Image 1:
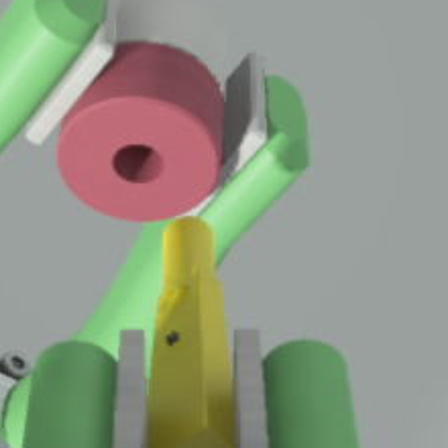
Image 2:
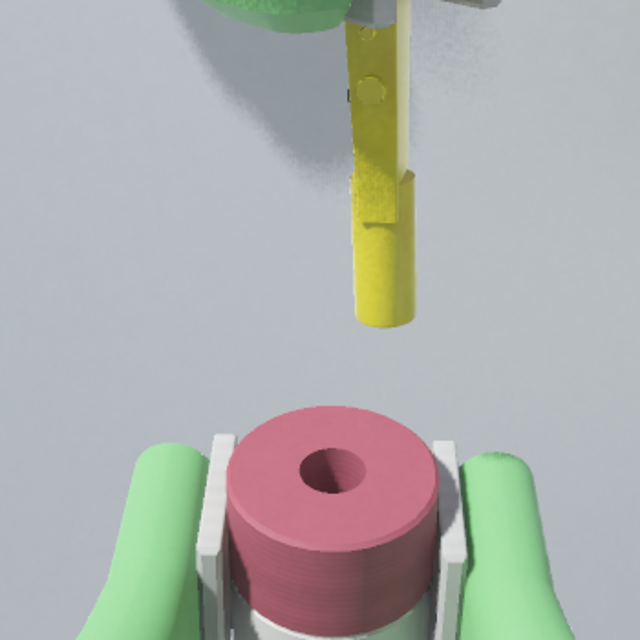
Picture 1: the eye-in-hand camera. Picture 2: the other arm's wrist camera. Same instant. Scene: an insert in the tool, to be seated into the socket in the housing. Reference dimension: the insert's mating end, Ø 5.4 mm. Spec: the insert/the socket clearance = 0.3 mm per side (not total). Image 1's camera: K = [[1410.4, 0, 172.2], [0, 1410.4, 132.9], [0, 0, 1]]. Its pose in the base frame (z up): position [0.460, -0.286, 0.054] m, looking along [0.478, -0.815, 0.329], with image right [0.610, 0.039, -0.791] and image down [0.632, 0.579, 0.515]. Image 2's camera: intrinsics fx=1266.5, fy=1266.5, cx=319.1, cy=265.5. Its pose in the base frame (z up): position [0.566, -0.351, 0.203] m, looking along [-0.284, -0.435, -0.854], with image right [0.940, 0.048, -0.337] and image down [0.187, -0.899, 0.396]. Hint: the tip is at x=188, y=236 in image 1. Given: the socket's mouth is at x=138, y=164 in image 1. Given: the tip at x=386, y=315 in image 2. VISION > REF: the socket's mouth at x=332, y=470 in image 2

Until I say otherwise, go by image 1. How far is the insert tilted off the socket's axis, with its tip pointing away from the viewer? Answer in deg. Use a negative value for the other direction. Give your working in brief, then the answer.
If it were straight, the insert would be seen about 44° from end-on
It's seen about 34° from end-on
Its rear end leans 44 - 34 = 10° toward the viewer, so its tip points away from the viewer
Answer: +10
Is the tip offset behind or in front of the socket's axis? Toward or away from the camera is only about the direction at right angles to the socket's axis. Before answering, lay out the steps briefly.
Image 1: tip at x=188, y=236, socket at x=138, y=164
Image 2: tip at x=386, y=315, socket at x=332, y=470
Let g be the gap along the axis, d the offset away from image 1's camera, and s the offset to the right in image 1
s ≈ 6.4 mm
In image 1 it looks 7.0 mm out along the axis: 0.66 g + 0.75 d - 0.02 s = 7.0
In image 2 it looks 13.4 mm out along the axis: 0.75 g - 0.58 d + 0.32 s = 13.4
Solving: g = 13.4 mm, d = -2.3 mm
Answer: In front
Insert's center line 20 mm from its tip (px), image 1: x=189, y=353
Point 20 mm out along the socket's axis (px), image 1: x=122, y=289
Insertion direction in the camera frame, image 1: [0.06, -0.64, 0.77]
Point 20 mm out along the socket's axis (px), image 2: x=335, y=284
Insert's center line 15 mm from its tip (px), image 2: x=381, y=150
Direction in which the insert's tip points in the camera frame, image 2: [0.04, 0.92, 0.38]
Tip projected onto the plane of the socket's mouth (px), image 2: x=381, y=434
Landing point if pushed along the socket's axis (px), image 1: x=194, y=154
